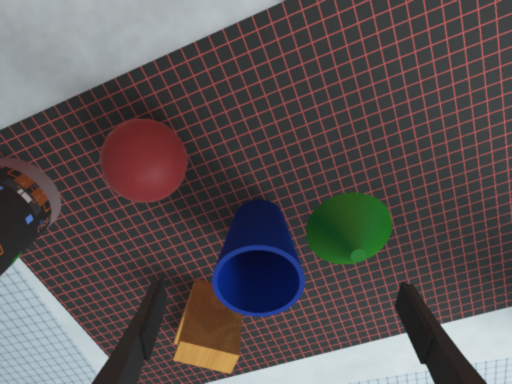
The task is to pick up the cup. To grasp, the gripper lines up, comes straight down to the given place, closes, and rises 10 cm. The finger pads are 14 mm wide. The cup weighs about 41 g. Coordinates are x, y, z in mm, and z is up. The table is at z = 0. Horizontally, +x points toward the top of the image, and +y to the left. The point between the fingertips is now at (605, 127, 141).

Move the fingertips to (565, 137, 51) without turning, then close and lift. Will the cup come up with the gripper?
Yes.

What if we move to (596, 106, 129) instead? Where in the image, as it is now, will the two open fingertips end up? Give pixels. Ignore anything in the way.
(219, 287) and (430, 290)

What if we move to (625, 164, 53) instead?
(136, 162) and (292, 164)

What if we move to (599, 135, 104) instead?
(170, 247) and (355, 249)

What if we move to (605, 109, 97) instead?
(221, 231) and (403, 233)
